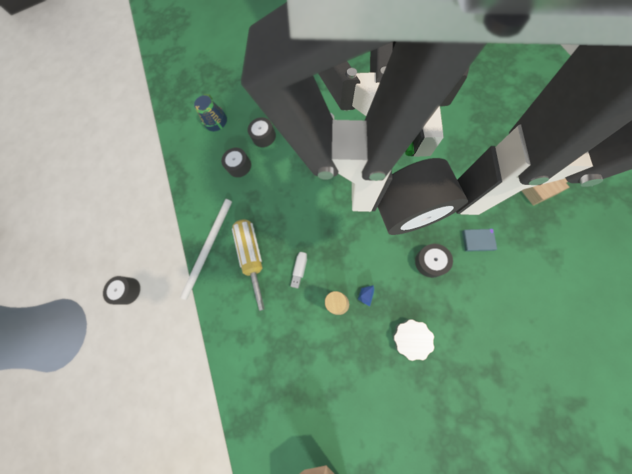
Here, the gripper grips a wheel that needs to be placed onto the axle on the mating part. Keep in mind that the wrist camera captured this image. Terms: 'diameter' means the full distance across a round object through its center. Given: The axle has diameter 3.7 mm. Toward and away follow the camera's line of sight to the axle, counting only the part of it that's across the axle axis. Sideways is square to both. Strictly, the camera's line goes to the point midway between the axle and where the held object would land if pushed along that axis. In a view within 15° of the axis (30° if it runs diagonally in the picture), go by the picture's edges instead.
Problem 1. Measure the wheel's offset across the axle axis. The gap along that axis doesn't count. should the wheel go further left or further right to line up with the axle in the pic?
further right
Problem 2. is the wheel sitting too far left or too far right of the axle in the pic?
too far left
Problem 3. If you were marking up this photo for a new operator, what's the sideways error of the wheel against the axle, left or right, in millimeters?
Left, 1 mm
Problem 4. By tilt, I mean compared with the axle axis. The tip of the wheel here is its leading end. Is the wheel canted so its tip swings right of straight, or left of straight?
Left
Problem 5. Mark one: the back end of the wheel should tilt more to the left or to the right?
left
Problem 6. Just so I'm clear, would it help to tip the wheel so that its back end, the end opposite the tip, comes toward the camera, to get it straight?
Yes
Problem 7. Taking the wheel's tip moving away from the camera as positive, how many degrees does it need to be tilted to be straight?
7.7°
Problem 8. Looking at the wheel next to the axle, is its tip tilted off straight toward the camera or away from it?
Its tip is tilted off toward the camera.
